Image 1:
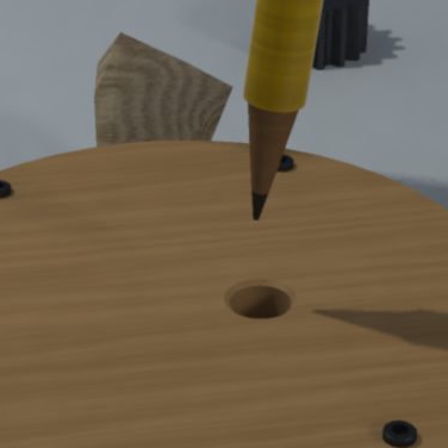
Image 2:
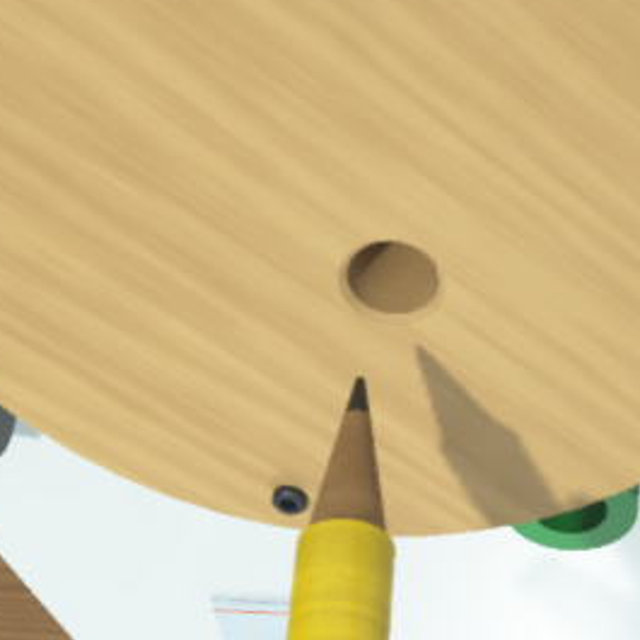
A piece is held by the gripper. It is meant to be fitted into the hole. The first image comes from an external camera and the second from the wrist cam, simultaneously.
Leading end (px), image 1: (255, 219)
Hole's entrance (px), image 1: (260, 298)
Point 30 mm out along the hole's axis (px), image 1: (262, 146)
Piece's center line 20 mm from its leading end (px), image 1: (272, 111)
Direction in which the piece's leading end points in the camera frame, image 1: [-0.08, 0.82, 0.56]
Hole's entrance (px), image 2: (391, 283)
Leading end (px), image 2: (360, 379)
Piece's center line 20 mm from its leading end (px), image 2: (347, 529)
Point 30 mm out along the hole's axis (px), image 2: (347, 475)
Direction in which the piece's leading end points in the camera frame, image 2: [0.11, -0.86, 0.49]
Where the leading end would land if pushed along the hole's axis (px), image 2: (383, 279)
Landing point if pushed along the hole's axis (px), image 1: (254, 299)

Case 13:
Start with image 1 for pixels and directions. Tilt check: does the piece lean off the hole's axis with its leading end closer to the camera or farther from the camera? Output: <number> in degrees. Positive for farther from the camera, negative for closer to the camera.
-1

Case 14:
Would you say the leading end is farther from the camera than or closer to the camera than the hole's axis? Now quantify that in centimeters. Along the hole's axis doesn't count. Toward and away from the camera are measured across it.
0.03 cm closer

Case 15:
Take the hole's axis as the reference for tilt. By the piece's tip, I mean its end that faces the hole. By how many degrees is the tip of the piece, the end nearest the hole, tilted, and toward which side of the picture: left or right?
7° to the left

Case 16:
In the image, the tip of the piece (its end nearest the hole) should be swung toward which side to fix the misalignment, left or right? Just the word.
right
